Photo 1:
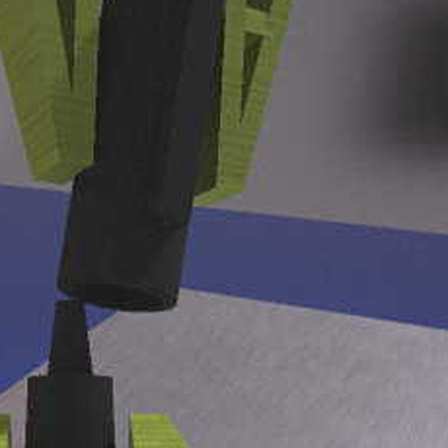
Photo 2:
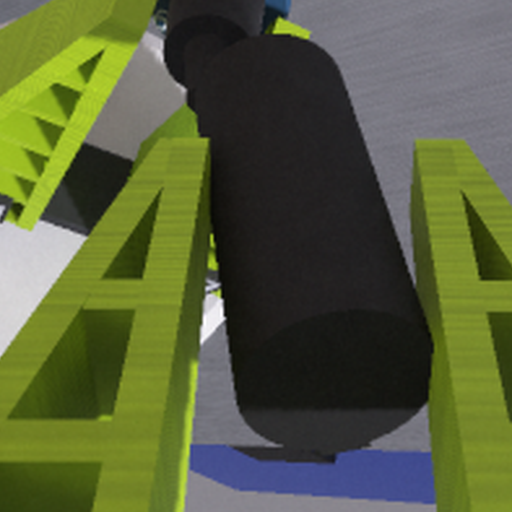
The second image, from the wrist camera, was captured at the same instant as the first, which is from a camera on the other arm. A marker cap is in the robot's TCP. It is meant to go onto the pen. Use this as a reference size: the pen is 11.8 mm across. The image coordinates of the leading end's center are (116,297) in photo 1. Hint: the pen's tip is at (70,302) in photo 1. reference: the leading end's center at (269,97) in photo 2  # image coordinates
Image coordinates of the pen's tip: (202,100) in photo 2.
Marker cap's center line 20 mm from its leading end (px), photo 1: (139,149)
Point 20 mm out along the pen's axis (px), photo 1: (70,142)
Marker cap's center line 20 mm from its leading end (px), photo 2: (298,218)
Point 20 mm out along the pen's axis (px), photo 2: (184,217)
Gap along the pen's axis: 1 mm
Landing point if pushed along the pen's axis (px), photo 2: (270,90)
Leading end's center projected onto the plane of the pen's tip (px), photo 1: (116,308)
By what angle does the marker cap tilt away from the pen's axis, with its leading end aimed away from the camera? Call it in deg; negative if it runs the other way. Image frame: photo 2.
0
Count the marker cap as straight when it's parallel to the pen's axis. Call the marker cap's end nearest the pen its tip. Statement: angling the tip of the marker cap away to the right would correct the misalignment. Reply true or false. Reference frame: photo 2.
true
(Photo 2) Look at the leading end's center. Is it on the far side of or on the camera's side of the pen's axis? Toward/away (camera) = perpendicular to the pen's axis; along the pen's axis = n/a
Camera's side
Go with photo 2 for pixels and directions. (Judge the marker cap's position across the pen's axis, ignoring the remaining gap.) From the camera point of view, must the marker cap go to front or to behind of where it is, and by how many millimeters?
To behind, 2 mm
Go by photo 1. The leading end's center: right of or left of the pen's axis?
Right
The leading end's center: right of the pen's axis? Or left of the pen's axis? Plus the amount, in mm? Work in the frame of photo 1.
6 mm right
